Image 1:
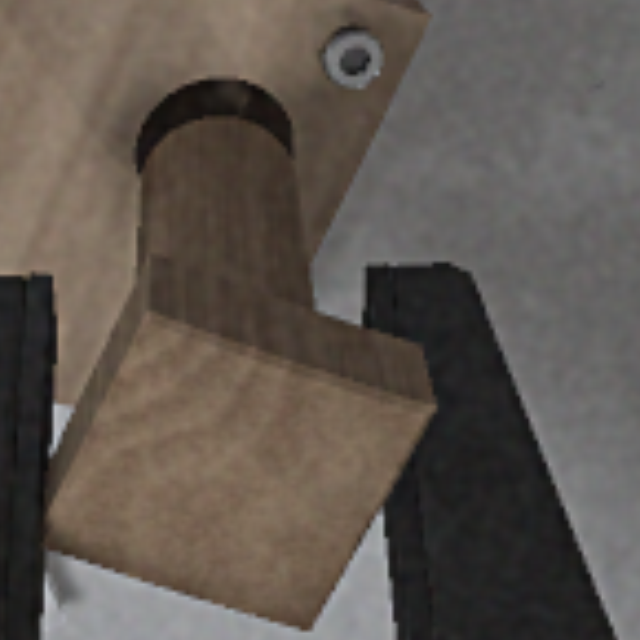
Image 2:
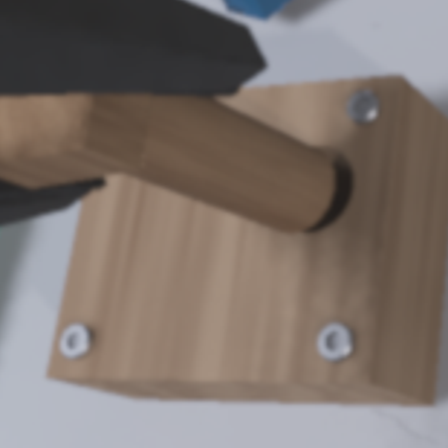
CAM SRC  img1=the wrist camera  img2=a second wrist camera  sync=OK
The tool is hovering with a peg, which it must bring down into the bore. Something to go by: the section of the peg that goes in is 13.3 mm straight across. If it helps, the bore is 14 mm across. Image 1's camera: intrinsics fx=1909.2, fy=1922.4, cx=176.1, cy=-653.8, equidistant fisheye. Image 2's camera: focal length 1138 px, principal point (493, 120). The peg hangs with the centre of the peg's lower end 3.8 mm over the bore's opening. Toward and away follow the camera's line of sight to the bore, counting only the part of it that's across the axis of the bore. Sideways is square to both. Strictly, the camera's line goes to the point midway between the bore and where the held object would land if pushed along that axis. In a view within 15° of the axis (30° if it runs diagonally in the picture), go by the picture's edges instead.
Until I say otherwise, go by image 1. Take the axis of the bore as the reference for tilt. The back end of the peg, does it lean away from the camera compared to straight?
No
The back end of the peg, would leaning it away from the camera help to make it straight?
Yes
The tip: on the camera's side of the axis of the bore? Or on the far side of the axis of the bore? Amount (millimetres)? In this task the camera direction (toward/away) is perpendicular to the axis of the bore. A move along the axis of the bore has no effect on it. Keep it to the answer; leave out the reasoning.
1.3 mm to the far side
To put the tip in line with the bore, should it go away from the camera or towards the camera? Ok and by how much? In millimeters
1.3 mm towards
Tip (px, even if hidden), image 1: (219, 185)
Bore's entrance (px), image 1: (215, 150)
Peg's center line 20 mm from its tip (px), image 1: (223, 289)
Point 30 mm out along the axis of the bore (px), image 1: (289, 318)
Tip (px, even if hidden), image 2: (301, 190)
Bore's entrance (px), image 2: (312, 188)
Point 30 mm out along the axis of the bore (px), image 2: (200, 116)
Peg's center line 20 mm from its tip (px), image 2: (206, 150)
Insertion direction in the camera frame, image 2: [0.34, 0.36, 0.87]
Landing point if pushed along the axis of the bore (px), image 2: (313, 198)
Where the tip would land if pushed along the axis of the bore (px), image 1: (211, 166)
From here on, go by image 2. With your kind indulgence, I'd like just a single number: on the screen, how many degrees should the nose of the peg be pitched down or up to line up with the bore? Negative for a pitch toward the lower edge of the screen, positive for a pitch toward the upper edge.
-6°
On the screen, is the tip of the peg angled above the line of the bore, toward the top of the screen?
Yes
